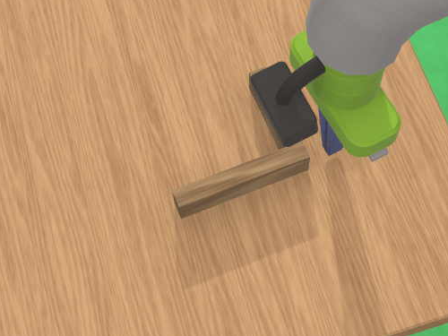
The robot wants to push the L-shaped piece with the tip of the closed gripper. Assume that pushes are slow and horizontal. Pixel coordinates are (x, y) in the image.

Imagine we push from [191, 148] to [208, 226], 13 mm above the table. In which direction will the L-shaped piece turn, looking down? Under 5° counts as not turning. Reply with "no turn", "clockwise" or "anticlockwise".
anticlockwise
